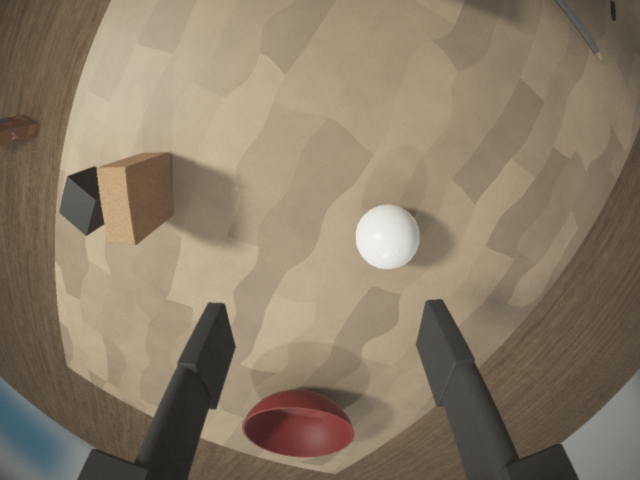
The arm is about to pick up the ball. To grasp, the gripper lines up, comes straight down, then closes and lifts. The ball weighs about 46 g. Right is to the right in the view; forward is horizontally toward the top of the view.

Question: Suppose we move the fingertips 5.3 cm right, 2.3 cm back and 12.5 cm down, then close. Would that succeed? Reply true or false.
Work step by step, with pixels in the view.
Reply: Open fingertips: (341, 246) and (432, 245)
Their height above the table: 2.9 cm
Way in: clear.
The fingers overlap it by 2.4 cm from their tips.
Width at the pads: 5.1 cm
Once gripped, the pads press on it about 10° from head-on.
Weight: about 46 g
Center of mass: (387, 236), 0.7 cm horizontally from the middle of where it's gripped
The pads can hold that.
Answer: true

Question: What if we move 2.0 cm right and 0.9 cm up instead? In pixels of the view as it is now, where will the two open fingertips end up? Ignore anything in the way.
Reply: (275, 344) and (469, 334)

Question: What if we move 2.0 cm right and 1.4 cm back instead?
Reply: (281, 353) and (454, 344)
